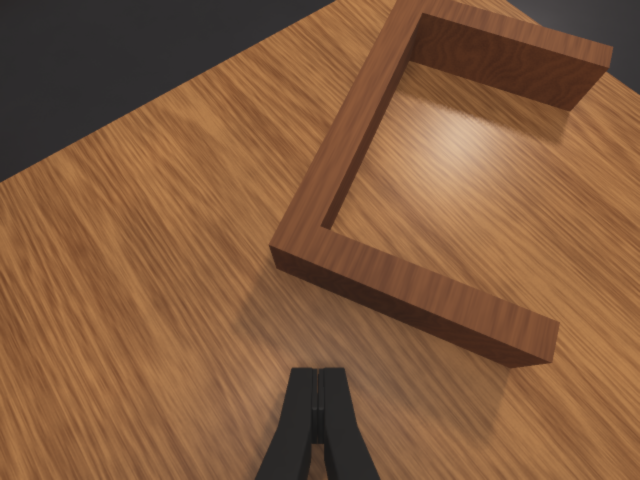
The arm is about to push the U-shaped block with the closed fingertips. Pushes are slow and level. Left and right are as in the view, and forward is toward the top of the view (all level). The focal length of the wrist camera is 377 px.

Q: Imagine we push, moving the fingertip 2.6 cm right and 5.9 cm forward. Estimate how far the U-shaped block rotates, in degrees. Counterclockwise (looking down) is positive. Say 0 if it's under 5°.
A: 0

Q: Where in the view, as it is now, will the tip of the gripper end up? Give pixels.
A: [375, 241]

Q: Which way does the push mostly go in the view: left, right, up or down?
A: up

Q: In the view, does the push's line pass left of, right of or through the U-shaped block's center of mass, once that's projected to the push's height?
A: Through it

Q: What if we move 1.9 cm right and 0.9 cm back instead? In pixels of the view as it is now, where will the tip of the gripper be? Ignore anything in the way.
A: [368, 408]

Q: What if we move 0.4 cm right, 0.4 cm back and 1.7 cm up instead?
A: [331, 395]
